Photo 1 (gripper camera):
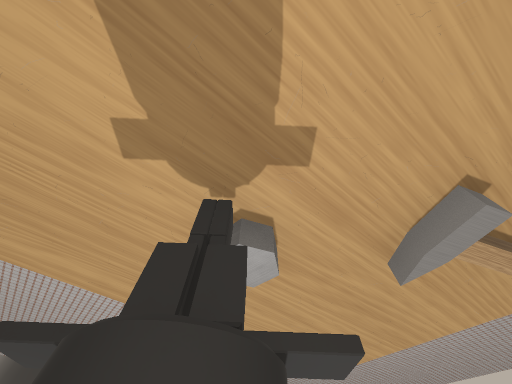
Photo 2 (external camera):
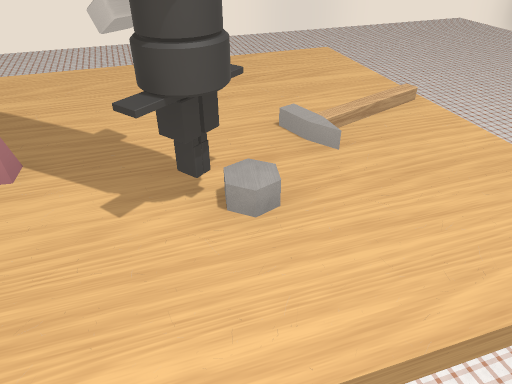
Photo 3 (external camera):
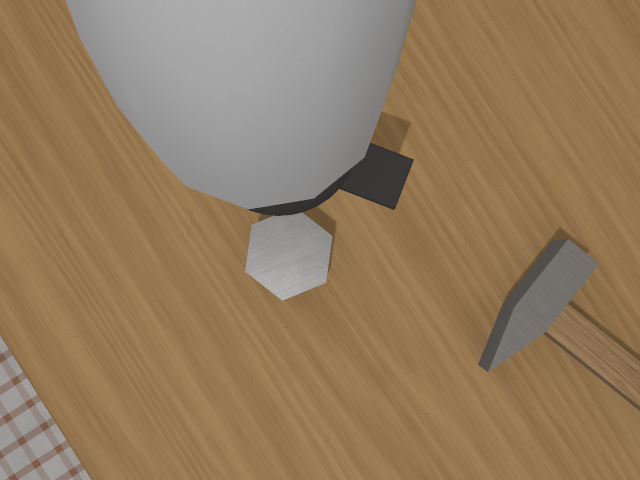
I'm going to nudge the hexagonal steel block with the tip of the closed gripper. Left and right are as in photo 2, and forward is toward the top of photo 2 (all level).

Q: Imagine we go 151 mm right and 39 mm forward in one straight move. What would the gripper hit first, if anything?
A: The hexagonal steel block
